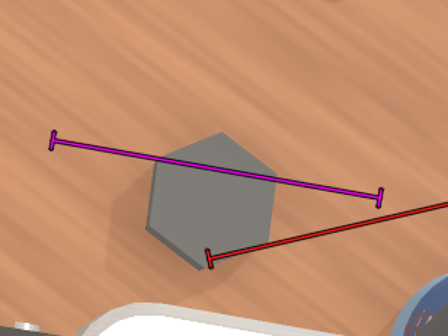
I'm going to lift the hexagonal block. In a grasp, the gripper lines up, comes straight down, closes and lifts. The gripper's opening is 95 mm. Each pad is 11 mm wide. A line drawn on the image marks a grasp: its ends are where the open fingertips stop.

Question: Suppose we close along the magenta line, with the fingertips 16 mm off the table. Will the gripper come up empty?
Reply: Yes.
